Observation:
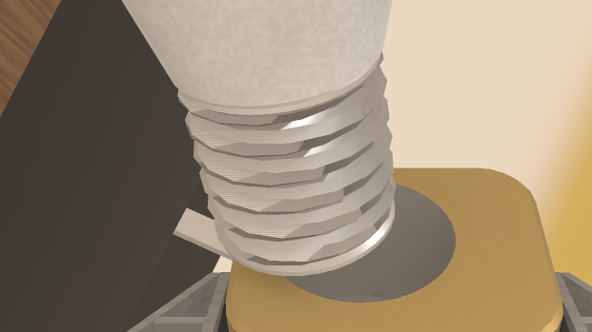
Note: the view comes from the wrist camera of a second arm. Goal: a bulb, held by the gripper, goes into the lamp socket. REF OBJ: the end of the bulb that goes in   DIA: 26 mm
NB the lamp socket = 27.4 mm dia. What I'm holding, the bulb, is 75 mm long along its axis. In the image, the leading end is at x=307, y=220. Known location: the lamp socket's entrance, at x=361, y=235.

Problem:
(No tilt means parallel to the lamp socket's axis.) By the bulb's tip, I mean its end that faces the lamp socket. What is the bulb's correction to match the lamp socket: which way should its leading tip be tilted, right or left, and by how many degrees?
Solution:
Left, 6 degrees
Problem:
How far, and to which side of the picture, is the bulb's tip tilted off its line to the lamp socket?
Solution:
6° to the right
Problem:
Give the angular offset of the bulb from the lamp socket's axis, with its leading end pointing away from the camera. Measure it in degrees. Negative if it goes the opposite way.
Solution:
-2
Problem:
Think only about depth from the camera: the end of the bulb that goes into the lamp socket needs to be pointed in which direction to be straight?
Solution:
Away from the camera
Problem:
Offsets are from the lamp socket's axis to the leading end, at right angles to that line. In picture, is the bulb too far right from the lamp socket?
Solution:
No
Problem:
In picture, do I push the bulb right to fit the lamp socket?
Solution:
Yes
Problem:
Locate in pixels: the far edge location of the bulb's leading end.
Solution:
x=308, y=173
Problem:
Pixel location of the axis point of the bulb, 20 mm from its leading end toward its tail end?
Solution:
x=284, y=94
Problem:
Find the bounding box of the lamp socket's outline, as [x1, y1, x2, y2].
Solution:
[266, 179, 455, 302]
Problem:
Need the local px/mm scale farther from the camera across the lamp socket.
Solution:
4.5
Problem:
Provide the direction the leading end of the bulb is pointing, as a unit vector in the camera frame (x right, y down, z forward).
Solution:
[0.10, 0.74, 0.66]
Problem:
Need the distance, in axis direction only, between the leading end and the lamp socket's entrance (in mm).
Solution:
3
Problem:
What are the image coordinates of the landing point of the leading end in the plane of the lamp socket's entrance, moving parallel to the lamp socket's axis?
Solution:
x=308, y=236
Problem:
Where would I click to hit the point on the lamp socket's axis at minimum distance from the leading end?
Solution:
x=361, y=219
